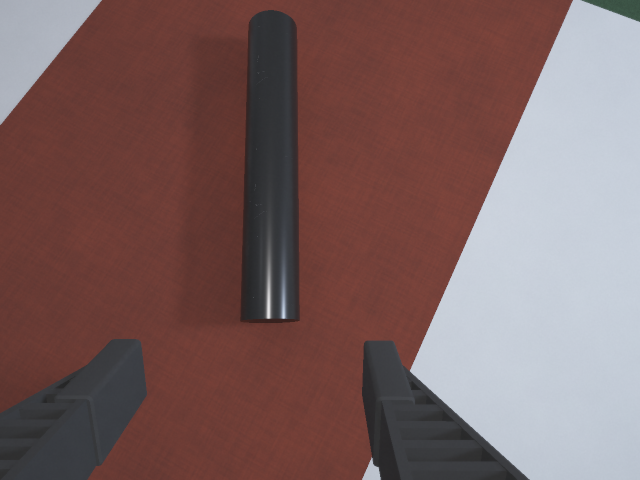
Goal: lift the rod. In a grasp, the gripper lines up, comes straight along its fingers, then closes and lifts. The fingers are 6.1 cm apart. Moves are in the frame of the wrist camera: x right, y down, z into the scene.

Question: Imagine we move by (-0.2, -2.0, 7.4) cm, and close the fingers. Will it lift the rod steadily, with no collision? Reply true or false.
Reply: true

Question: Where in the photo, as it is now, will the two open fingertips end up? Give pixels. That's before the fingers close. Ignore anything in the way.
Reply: (208, 273) and (341, 274)

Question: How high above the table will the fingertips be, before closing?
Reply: 0.8 cm

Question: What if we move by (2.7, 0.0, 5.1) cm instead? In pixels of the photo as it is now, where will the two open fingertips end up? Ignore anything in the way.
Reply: (264, 328) and (415, 329)

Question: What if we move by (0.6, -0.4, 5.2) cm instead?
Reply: (213, 317) and (363, 318)

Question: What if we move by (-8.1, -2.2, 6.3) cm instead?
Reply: (18, 272) and (160, 273)

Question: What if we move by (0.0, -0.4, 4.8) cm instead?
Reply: (195, 320) and (350, 321)

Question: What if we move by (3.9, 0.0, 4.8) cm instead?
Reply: (293, 330) and (447, 331)
